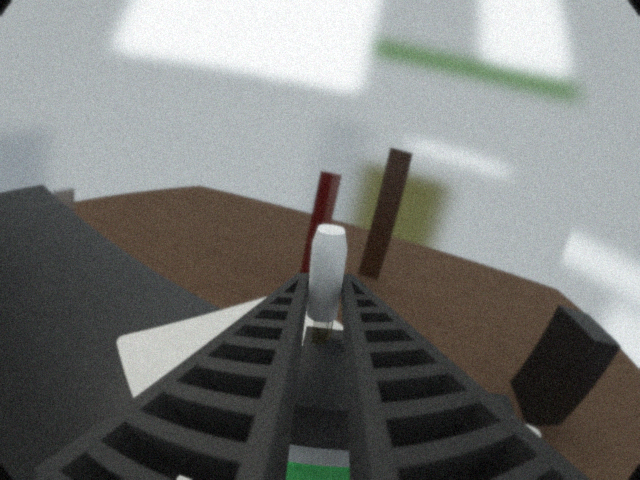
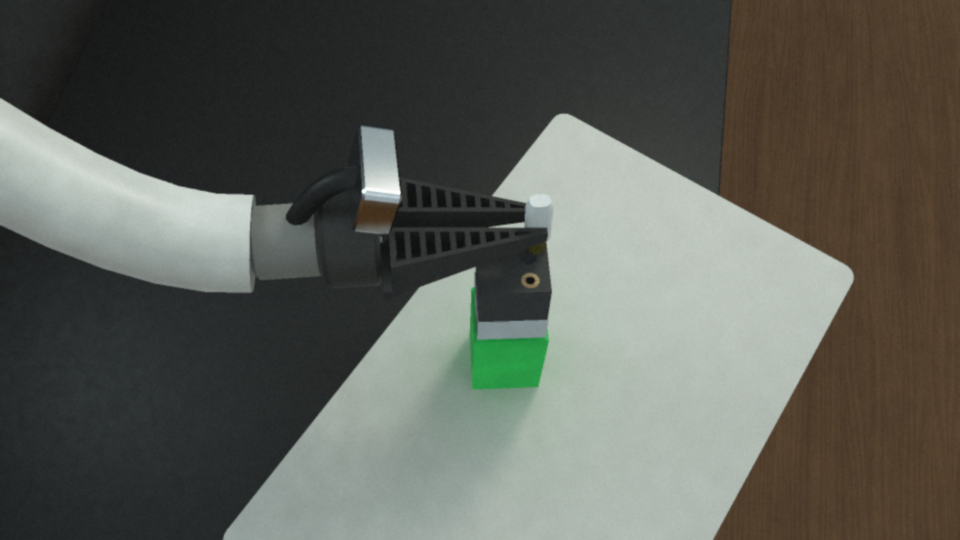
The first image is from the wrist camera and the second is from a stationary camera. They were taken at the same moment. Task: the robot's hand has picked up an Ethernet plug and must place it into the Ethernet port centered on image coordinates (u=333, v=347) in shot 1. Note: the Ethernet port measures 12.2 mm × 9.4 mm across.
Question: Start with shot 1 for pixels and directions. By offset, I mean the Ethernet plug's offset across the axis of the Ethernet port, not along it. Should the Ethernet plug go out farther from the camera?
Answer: No
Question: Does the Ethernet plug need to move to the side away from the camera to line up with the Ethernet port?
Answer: No
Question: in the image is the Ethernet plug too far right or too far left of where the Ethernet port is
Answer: too far left
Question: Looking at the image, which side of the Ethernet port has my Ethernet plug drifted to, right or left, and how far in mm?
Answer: Left, 7.6 mm
